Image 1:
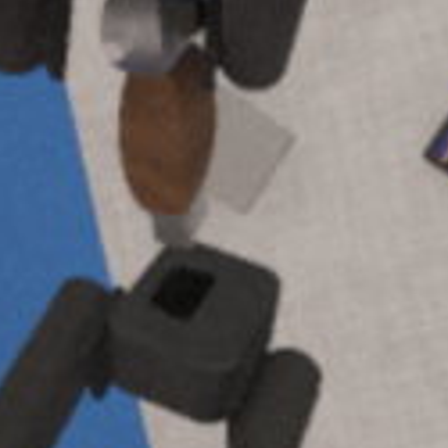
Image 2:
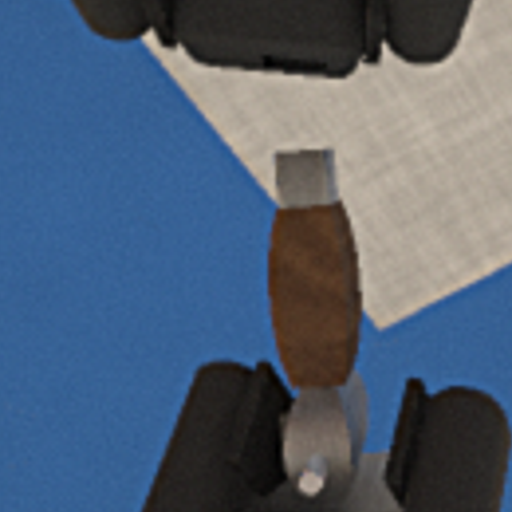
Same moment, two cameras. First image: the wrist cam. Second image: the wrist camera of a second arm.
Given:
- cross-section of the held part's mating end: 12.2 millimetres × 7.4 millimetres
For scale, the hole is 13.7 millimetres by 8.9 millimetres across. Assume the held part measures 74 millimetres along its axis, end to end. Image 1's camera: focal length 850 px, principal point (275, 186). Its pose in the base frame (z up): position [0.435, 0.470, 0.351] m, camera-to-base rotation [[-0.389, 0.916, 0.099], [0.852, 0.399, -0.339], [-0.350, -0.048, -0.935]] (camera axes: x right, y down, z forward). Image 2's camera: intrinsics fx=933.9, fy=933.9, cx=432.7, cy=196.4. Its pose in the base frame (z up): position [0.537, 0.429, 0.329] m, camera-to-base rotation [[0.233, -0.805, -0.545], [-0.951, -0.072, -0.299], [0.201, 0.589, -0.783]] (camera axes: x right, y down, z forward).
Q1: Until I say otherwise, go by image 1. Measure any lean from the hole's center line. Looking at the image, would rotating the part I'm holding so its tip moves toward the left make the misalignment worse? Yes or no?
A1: No

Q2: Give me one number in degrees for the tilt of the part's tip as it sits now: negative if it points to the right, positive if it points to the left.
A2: -8°

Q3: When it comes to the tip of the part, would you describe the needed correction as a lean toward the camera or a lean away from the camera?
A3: Away

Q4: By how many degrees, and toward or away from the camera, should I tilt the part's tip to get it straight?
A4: 5 degrees, away from the camera.

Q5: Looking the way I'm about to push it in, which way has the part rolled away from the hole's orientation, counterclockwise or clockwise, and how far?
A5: Counterclockwise, 10°.

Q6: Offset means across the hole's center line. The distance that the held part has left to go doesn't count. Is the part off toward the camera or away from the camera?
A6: away from the camera

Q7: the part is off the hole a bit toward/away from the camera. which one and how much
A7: away, 4 mm

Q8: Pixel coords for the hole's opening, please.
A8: (182, 291)

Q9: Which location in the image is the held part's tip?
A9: (180, 228)

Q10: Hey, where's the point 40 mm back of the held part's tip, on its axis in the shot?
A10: (159, 18)

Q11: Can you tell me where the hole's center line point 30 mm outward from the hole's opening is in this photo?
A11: (192, 161)

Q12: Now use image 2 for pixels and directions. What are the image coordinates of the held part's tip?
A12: (305, 150)

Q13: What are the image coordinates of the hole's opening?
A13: (294, 64)

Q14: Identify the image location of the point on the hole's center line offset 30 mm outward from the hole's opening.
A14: (278, 272)

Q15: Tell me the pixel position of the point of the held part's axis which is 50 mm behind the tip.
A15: (335, 483)

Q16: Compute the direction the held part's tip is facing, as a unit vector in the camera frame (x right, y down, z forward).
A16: [-0.08, -1.00, -0.05]

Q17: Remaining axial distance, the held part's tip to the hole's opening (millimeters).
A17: 12 mm

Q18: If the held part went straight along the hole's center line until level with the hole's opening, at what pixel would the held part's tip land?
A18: (312, 68)

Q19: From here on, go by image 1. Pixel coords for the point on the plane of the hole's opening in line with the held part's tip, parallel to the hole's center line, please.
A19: (177, 276)
